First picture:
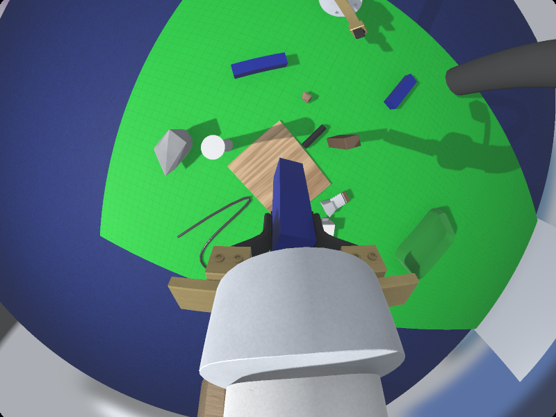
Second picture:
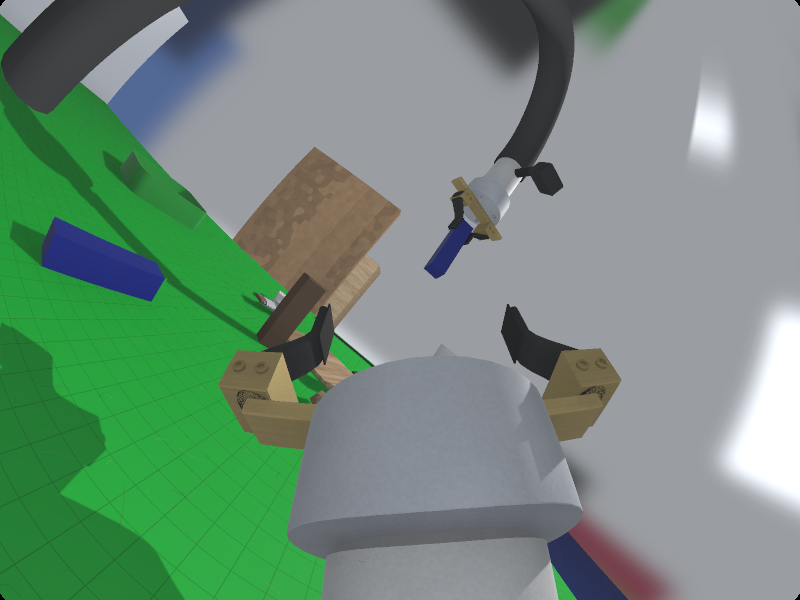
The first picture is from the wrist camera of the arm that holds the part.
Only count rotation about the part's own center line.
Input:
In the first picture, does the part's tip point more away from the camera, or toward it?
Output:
away
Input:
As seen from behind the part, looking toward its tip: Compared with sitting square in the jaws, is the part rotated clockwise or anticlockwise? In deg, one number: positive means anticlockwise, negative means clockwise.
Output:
-15
